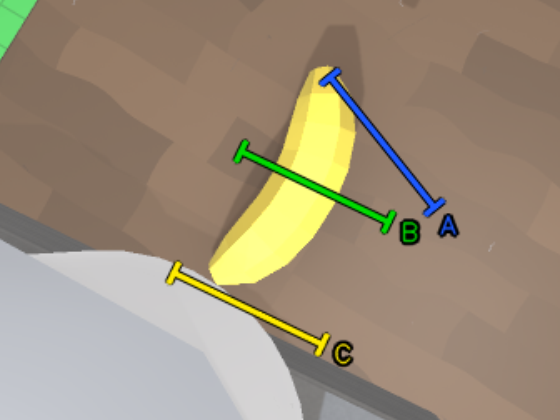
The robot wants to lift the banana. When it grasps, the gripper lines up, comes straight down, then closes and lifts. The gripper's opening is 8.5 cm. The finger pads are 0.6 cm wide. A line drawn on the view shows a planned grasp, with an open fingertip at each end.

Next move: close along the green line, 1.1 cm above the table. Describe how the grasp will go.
It's held firmly, and lifts cleanly.
